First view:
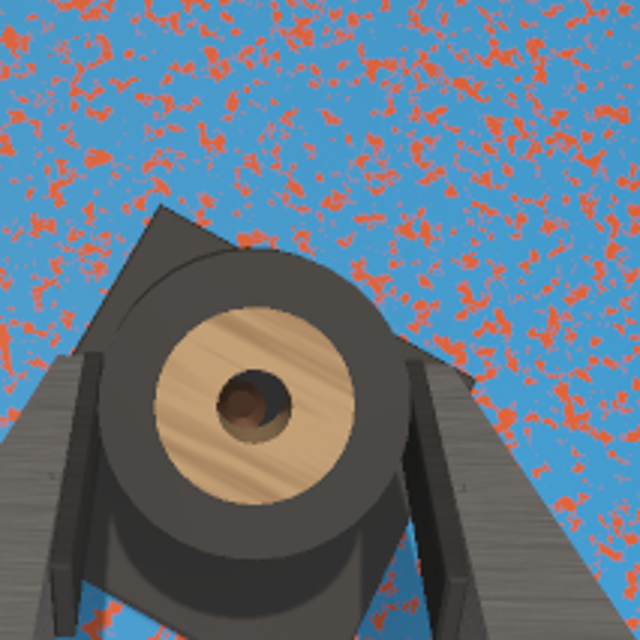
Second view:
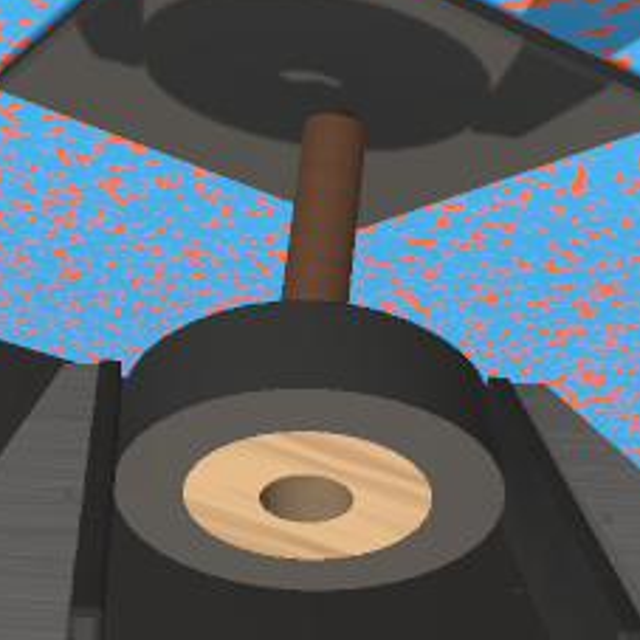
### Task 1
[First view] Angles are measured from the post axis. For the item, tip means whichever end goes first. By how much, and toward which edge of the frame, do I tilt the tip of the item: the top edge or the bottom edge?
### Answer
20.5° toward the bottom edge

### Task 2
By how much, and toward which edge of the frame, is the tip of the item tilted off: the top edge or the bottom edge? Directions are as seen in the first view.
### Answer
20.5° toward the top edge

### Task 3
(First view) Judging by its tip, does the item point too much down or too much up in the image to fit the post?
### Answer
up

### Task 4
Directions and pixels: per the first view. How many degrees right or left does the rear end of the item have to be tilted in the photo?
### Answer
6.6° right.
